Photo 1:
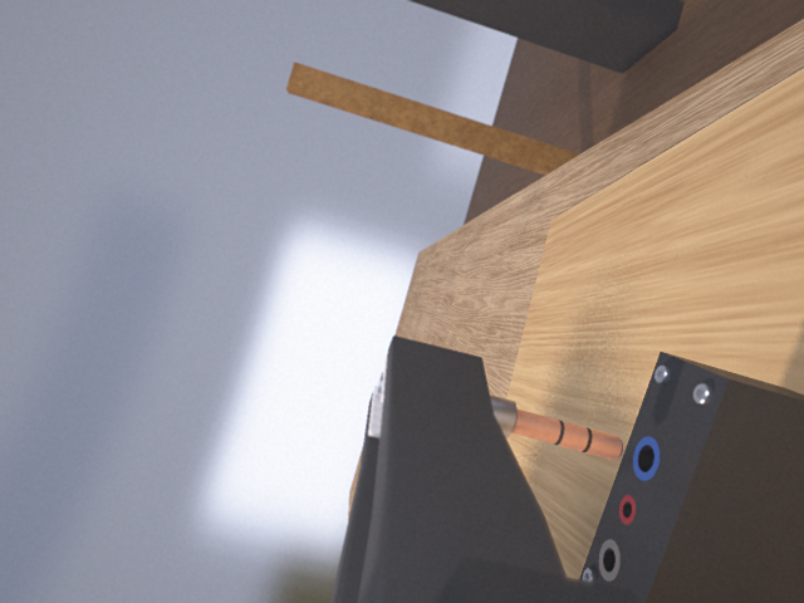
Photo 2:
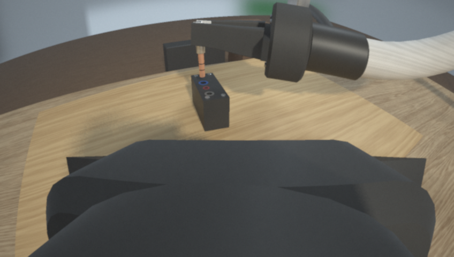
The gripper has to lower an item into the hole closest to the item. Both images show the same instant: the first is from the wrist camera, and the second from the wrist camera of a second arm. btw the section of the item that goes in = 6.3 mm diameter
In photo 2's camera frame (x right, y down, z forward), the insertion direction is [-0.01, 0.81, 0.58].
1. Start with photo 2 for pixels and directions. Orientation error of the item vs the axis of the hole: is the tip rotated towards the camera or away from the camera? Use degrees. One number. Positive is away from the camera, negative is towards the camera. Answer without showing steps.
1
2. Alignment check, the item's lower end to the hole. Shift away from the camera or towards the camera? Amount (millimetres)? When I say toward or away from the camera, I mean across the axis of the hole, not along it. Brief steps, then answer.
Photo 2: tip at (202, 76), hole at (203, 82)
Photo 1: tip at (618, 448), hole at (646, 458)
Let g be the gap along the axis, d the offset away from photo 2's camera, and s the offset to the right in photo 2
s ≈ -0.8 mm
In photo 2 it looks 6.9 mm out along the axis: 0.91 g + 0.41 d = 6.9
In photo 1 it looks -0.5 mm across the axis (down is positive): -0.89 d + 0.45 s = -0.5
Solving: g = 7.5 mm, d = 0.2 mm
=> towards, 0.2 mm
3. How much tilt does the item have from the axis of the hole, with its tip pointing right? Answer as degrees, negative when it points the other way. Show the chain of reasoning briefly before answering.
Tip at (202, 76)
50 mm back along its center line: (199, 35)
If it were straight, that would be at (200, 34)
The difference has a component of 1.4 px left
At about 0.94 px/mm, that's 1.4 / 0.94 = 1.5 mm
Its back end leans asin(1.5 / 50) = 2° that way, so its tip points right
=> 2
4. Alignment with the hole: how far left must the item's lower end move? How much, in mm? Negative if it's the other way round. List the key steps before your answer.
Tip at (202, 76), hole at (203, 82)
Gap along the axis ≈ 7.5 mm
Pushed straight in, it lands at (202, 82)
Its miss has a component of 0.7 px left
Scale that way ≈ 0.86 px/mm
Offset = 0.7 / 0.86 = 0.8 mm
=> -0.8
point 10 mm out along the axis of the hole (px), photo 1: (610, 448)
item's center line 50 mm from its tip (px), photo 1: (435, 399)
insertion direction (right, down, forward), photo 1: [0.96, 0.28, 0.09]
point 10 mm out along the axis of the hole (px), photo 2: (203, 74)
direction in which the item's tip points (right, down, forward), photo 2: [0.02, 0.80, 0.60]
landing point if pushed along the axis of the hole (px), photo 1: (645, 456)
